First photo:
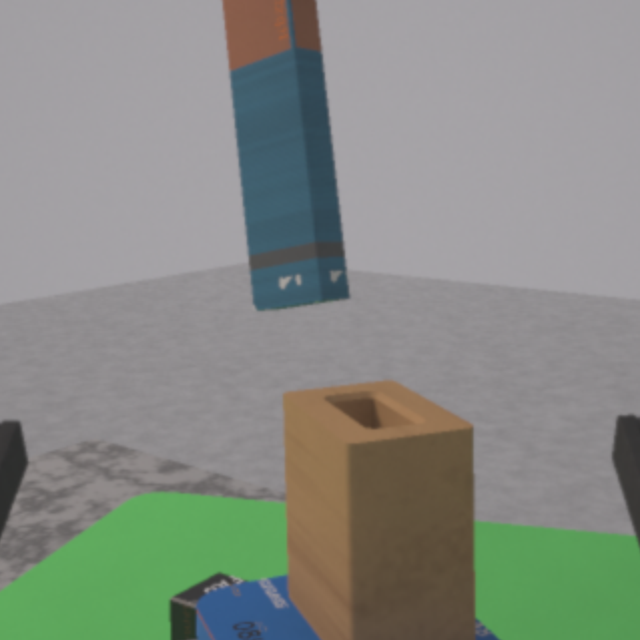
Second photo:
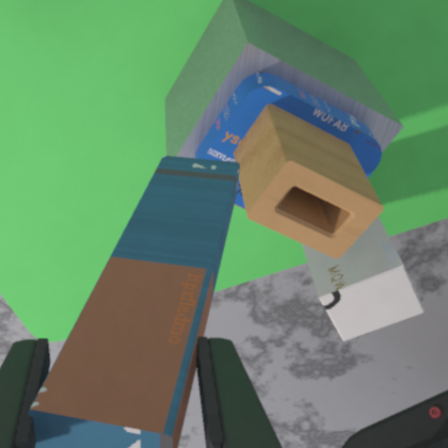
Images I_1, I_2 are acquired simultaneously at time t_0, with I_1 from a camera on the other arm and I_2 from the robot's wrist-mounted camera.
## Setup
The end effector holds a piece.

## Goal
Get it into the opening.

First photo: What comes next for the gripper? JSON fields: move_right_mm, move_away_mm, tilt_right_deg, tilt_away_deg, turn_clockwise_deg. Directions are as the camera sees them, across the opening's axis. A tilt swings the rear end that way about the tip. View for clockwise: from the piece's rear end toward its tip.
{"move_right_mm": 12.6, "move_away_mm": -37.6, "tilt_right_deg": 5, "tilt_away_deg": -13, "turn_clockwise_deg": 28}
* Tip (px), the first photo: [301, 304]
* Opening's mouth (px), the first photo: [372, 408]
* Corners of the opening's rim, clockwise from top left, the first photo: [327, 397], [373, 391], [421, 421], [371, 427]
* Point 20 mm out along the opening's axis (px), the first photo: [370, 290]
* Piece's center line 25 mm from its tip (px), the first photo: [288, 182]
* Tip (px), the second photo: [199, 173]
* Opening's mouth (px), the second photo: [314, 212]
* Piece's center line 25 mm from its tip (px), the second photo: [183, 218]
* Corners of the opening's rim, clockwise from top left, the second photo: [294, 186], [352, 215], [334, 236], [276, 209]
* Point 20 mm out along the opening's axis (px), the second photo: [330, 255]
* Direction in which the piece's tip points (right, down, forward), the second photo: [0.24, -0.47, 0.85]
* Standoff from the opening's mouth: 11.2 mm
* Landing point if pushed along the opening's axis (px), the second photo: [197, 152]
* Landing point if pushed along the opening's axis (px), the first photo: [302, 359]
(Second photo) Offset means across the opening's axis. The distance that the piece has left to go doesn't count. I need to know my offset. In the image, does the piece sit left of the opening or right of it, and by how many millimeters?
Left of it, 27.0 mm
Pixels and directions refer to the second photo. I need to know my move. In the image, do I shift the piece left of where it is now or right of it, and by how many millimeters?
Right of it, 27.0 mm
